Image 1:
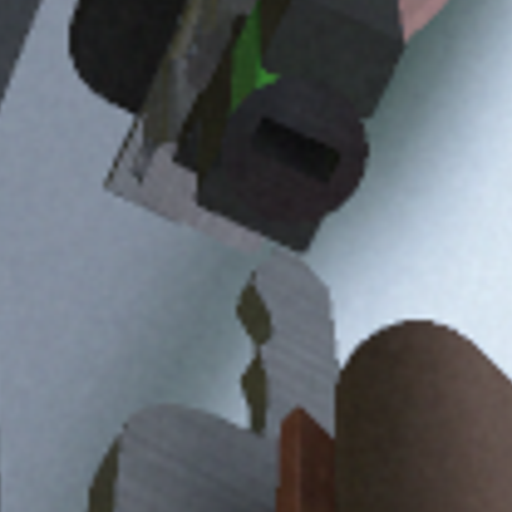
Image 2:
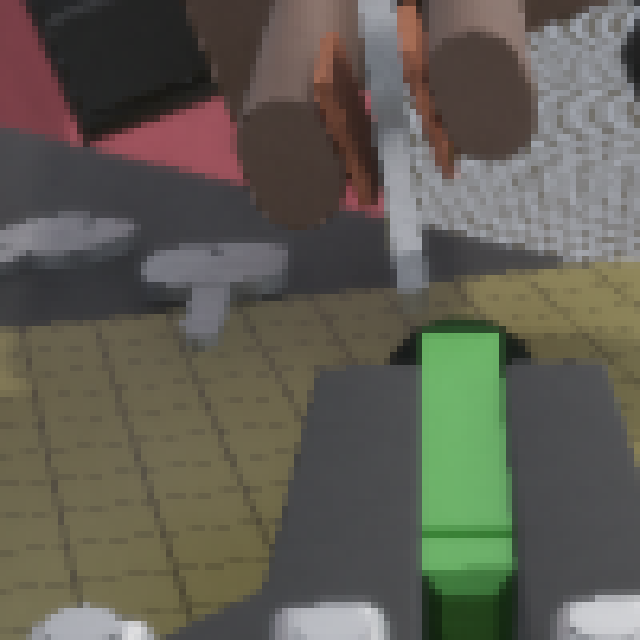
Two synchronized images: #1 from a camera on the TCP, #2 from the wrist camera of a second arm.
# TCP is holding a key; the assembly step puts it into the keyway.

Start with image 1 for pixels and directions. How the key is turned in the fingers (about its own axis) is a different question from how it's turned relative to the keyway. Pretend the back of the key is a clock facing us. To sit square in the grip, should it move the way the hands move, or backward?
It should move the way the hands move, 14°.
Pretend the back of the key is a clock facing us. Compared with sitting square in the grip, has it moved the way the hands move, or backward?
It has moved backward, 14°.
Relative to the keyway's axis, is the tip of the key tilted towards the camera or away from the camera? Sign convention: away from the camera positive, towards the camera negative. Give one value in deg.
-5
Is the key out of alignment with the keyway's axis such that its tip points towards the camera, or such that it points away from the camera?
Towards
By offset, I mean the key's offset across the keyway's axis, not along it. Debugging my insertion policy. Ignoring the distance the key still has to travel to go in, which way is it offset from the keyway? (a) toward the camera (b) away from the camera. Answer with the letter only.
b
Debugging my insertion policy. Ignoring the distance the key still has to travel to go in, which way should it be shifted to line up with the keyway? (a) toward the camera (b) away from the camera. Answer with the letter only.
a
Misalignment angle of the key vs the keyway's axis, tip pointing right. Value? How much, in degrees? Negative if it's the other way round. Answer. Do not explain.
-1
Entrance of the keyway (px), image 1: (295, 150)
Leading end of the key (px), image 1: (280, 265)
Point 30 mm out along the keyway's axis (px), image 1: (299, 265)
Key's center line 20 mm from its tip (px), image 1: (289, 385)
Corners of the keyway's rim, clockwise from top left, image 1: (263, 114), (342, 152), (326, 185), (247, 147)
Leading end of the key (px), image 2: (414, 301)
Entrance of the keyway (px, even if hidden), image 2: (461, 391)
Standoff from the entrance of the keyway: 19.2 mm
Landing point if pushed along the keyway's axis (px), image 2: (412, 388)
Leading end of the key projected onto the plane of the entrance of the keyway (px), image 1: (279, 191)
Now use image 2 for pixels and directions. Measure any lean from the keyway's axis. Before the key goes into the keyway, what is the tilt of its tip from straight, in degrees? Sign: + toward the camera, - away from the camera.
-3°
